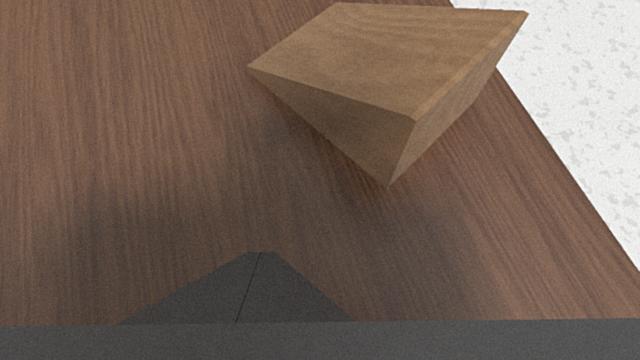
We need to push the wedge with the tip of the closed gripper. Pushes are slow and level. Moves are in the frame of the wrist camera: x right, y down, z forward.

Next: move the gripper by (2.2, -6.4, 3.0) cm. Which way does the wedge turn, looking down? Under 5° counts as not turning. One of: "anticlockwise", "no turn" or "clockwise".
clockwise

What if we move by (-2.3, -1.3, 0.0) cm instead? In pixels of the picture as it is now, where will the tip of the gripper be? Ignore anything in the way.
(172, 212)

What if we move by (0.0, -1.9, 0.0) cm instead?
(262, 186)
